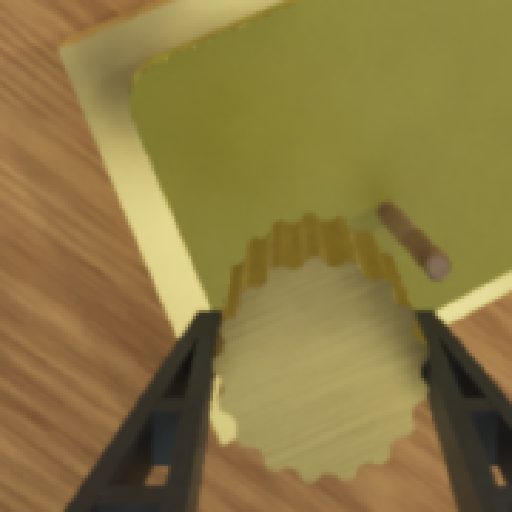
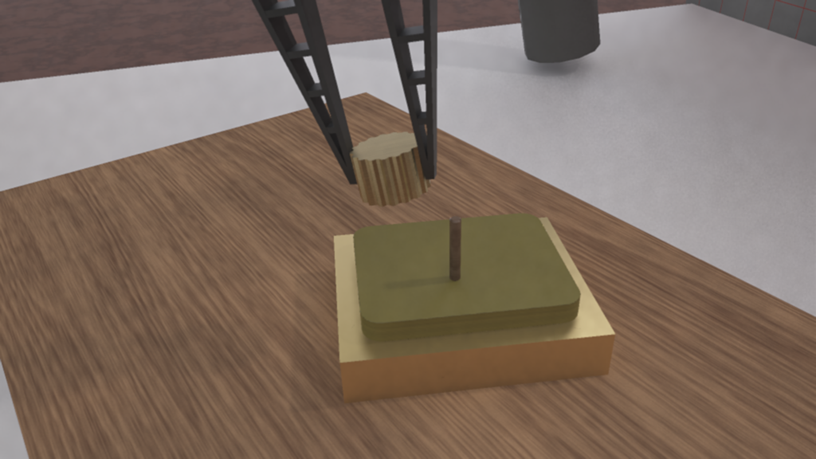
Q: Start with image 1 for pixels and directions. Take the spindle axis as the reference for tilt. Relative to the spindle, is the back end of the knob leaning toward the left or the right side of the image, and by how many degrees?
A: Toward the left side, 10.2 degrees
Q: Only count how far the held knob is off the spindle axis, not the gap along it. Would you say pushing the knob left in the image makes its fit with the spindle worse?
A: Yes
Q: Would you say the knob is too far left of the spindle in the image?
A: Yes
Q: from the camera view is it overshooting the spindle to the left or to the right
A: to the left
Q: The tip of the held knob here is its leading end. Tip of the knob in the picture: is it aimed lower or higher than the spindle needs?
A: lower
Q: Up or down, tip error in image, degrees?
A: Down 1.7°
